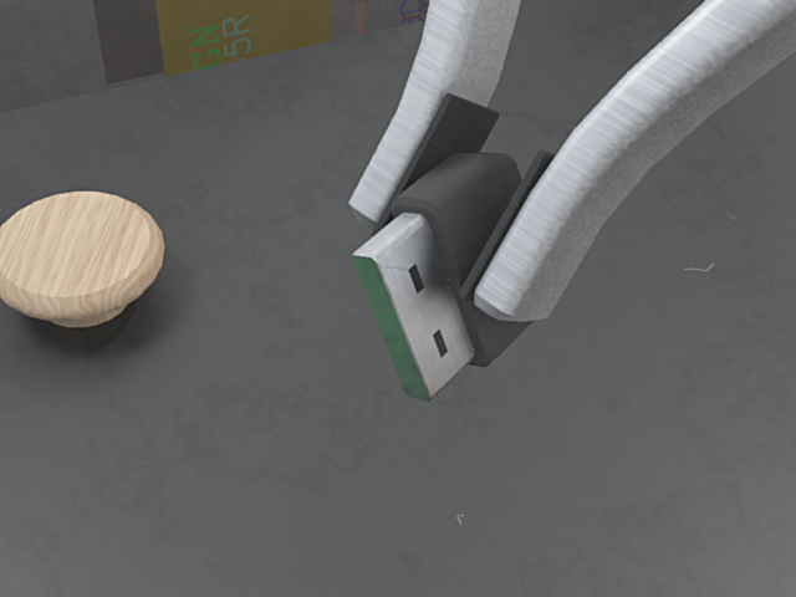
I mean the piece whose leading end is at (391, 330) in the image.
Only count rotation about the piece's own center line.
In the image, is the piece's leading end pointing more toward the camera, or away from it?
Toward
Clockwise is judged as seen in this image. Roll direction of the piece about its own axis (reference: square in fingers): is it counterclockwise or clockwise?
Counterclockwise
